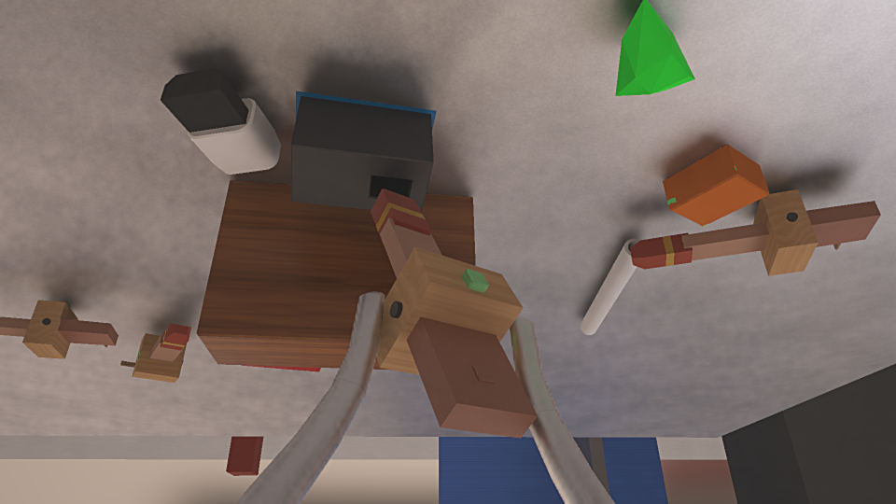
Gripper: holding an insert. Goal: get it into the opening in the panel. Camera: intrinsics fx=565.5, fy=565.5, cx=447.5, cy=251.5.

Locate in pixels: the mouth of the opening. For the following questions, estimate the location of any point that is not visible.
[390, 189]
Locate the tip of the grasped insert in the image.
[389, 198]
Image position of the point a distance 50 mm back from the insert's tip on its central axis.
[433, 295]
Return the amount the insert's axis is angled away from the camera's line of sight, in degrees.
31 degrees
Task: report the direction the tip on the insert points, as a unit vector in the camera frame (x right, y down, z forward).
[-0.29, -0.54, 0.79]
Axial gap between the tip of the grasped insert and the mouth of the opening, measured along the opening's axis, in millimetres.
2 mm
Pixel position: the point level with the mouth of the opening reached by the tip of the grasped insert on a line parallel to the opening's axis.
[389, 193]
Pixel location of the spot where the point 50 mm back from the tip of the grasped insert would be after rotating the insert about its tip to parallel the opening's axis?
[386, 336]
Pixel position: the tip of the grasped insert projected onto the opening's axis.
[390, 194]
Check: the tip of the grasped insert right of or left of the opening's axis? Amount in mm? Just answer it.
0 mm
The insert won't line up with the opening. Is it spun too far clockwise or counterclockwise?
It's spun 21° too far clockwise.
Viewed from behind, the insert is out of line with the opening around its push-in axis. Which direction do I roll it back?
Counterclockwise
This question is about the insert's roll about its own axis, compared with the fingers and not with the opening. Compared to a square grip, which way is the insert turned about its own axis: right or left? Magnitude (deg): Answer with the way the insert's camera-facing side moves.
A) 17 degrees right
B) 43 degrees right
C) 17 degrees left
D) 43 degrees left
A
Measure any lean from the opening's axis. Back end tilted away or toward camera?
toward
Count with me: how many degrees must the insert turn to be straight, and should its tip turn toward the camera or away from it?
16 degrees, toward the camera.
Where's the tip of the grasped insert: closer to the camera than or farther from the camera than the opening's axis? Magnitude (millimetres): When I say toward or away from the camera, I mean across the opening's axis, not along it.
Farther, 2 mm
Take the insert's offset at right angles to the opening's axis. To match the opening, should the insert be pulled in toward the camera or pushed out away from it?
Pulled in
